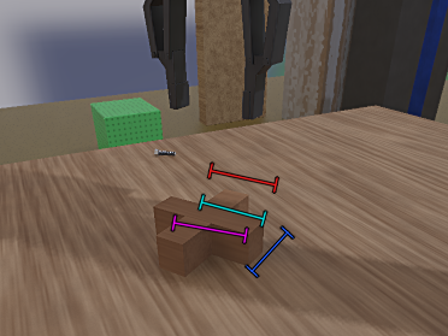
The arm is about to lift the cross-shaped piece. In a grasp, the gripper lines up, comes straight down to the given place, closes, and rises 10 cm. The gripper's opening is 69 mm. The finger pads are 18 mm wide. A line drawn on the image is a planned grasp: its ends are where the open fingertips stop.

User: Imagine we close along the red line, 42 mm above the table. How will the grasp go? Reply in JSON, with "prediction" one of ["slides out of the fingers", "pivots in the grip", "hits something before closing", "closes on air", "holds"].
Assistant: {"prediction": "closes on air"}
